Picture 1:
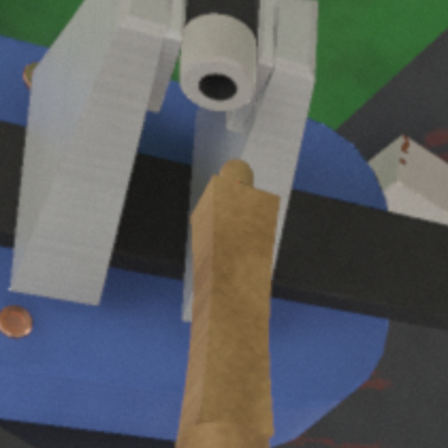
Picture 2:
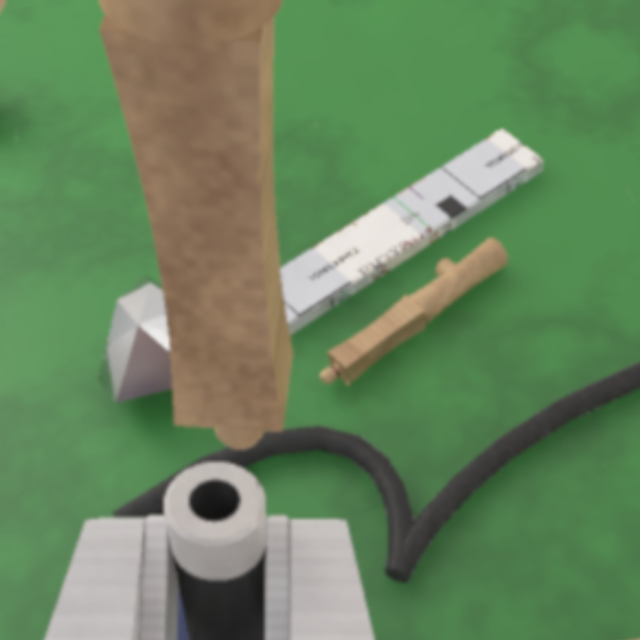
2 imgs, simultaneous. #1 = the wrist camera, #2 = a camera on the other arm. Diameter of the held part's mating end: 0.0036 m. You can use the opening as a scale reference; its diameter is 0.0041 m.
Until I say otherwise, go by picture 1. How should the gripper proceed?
Tilt the held part's back end 3 degrees away from the camera, pivoting on its tip. Move the held part 2.3 mm left and 1.0 mm toward the camera. Then slide it straight in.
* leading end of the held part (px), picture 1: [237, 168]
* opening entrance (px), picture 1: [217, 87]
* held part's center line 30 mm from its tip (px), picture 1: [225, 420]
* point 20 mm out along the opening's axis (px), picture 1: [213, 246]
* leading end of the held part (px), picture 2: [240, 434]
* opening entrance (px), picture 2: [214, 500]
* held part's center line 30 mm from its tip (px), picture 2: [197, 41]
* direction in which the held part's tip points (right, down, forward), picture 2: [-0.06, 0.55, 0.83]
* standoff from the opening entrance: 9.4 mm
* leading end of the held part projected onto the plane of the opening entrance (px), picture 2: [245, 505]
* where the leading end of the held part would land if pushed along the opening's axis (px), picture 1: [238, 96]
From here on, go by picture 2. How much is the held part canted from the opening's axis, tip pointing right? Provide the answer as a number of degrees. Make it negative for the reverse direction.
2
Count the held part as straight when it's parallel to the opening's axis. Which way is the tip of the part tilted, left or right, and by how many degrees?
Right, 2 degrees
